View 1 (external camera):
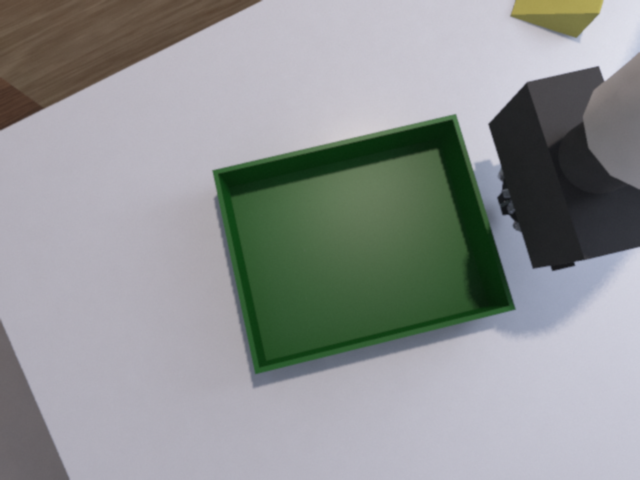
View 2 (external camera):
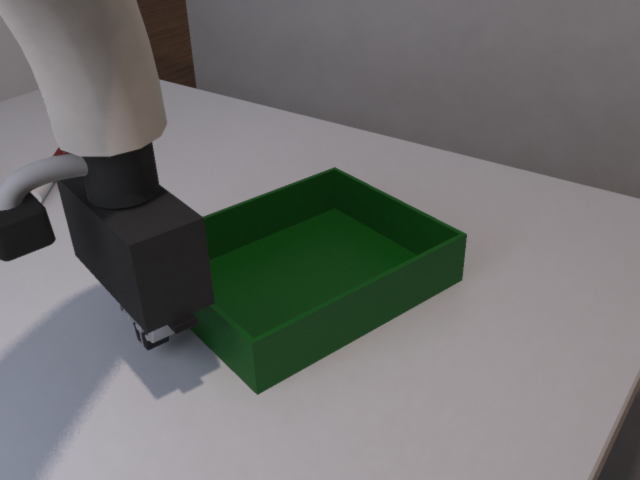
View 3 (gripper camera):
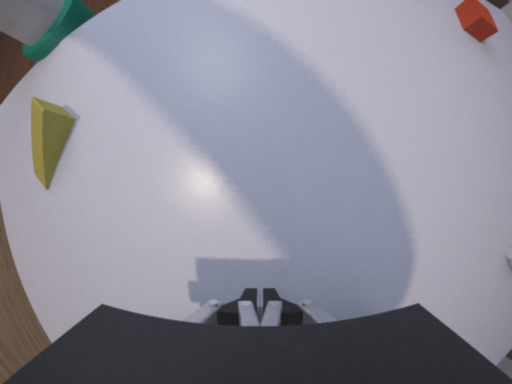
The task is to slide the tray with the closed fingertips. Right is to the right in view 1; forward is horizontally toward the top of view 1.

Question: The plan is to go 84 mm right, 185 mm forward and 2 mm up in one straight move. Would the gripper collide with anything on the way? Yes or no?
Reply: Yes
